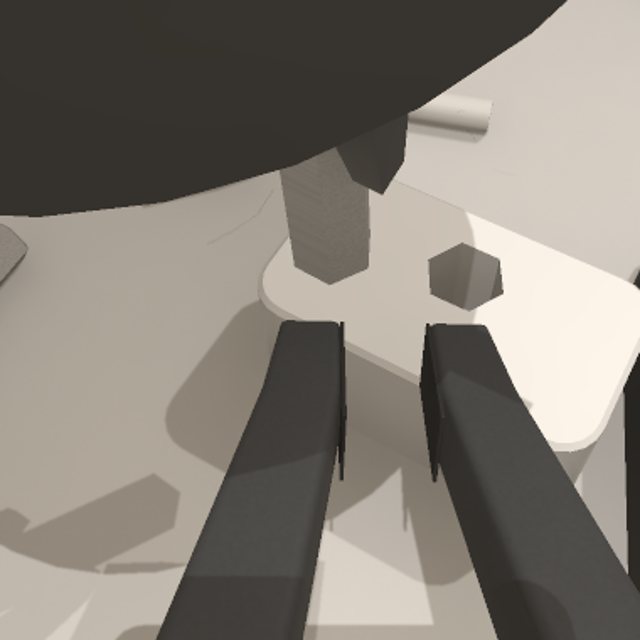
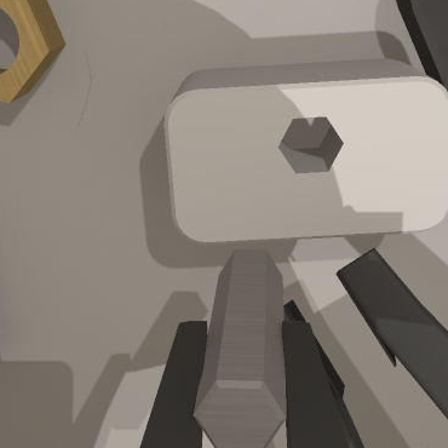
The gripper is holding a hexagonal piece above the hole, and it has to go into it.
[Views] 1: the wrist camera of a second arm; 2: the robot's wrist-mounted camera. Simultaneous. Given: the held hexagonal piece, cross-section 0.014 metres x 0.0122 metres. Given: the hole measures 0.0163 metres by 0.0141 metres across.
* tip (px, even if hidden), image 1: [333, 253]
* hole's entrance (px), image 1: [465, 276]
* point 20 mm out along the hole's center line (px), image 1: [476, 212]
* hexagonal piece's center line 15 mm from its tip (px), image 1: [327, 194]
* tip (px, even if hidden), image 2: [250, 274]
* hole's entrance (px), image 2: [310, 145]
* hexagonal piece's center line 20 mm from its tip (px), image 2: [247, 321]
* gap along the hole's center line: 23.3 mm
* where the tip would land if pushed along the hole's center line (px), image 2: [250, 232]
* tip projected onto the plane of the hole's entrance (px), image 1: [335, 325]

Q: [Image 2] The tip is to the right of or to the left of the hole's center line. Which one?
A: left

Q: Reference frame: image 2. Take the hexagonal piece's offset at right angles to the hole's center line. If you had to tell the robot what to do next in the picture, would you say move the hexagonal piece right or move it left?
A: I'd say move it right.

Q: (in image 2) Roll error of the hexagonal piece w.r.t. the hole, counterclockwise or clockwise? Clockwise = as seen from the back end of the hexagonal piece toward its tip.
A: clockwise

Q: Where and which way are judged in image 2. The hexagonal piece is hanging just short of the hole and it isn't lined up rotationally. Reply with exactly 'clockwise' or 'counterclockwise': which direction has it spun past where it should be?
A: clockwise

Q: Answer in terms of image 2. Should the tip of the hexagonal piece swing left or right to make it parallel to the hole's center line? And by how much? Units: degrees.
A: 2 deg left

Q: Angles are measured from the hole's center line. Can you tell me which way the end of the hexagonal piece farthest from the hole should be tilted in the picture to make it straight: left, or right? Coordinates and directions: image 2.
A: Right

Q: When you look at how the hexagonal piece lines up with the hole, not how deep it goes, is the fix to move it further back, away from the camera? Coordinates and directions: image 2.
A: No

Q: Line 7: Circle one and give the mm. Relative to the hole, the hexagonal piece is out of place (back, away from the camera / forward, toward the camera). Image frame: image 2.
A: Back, away from the camera, 20.5 mm

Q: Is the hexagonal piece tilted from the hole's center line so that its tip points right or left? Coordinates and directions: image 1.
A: right

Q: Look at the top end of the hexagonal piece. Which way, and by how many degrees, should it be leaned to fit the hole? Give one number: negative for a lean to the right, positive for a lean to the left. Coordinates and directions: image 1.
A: -2°

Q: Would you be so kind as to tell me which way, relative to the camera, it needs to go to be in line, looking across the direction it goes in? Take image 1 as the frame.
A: Away from the camera

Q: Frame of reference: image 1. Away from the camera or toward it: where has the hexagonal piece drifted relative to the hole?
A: Toward it
